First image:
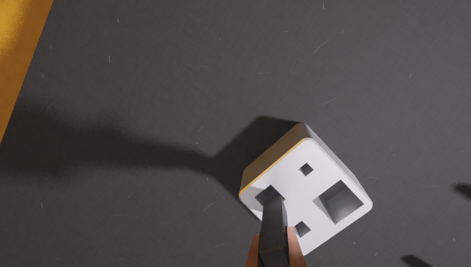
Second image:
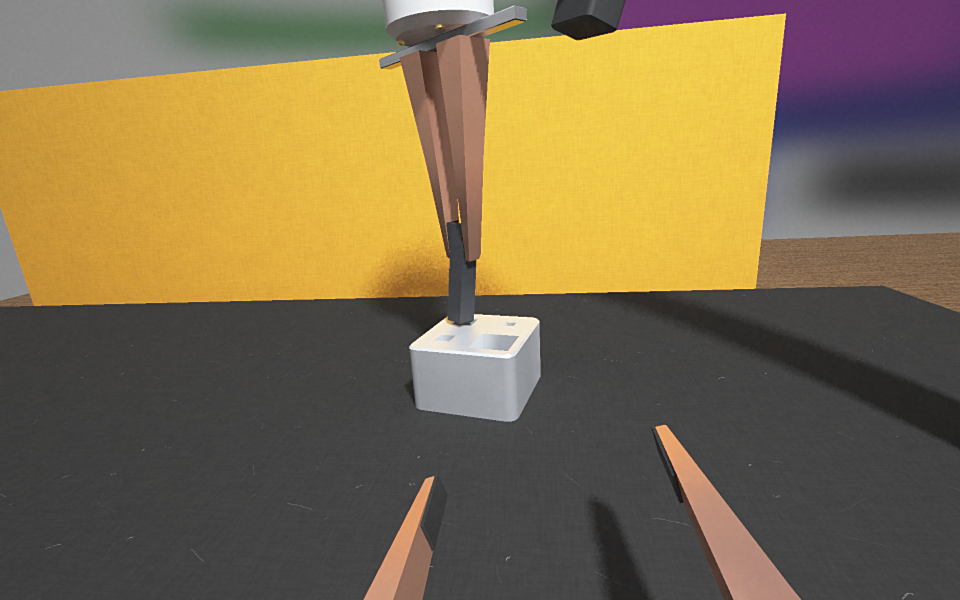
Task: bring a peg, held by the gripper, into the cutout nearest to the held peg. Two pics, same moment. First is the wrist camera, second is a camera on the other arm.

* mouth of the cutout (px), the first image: (269, 198)
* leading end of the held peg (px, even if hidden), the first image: (275, 205)
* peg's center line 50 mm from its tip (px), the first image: (275, 244)
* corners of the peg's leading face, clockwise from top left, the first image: (265, 200), (280, 196), (285, 211), (270, 215)
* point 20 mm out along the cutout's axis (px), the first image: (270, 214)
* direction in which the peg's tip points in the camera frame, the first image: [0.13, -0.16, 0.98]
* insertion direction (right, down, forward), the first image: [0.11, -0.28, 0.95]
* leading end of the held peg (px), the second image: (460, 321)
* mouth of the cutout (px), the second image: (464, 321)
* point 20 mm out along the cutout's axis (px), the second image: (462, 292)
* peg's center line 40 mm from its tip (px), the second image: (463, 261)
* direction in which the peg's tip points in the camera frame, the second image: [-0.05, 0.98, 0.20]
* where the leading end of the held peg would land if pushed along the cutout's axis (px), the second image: (460, 324)
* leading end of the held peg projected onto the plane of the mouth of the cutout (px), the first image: (275, 204)

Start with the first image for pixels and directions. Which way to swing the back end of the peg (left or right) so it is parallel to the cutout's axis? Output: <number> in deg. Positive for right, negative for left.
1

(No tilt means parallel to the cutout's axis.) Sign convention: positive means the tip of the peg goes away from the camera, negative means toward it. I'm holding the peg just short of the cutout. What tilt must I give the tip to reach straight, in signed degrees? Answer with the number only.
-7

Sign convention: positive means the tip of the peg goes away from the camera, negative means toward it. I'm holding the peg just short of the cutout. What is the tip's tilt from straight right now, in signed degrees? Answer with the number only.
7

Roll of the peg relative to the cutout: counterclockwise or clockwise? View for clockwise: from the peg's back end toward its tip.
clockwise

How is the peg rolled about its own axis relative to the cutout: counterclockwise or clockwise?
clockwise

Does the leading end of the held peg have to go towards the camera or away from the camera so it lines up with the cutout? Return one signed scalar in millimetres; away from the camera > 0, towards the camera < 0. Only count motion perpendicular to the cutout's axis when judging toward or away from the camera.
-4.5

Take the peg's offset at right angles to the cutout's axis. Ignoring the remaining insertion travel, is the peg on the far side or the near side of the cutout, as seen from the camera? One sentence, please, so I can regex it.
It is on the far side.
